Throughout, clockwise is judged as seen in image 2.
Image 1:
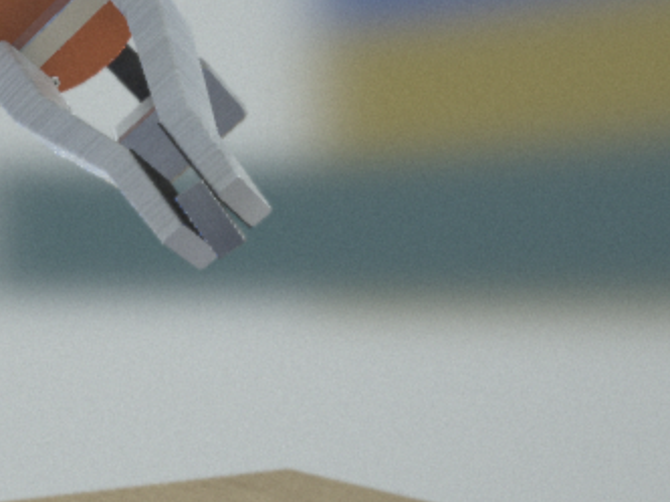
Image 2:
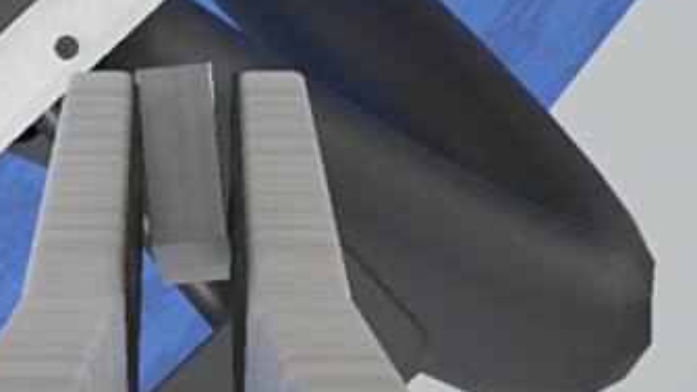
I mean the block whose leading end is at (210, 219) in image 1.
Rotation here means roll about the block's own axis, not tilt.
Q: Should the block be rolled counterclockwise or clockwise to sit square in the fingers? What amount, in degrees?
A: Clockwise, 5 degrees

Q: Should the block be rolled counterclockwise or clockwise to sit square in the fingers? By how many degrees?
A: Clockwise, 5 degrees
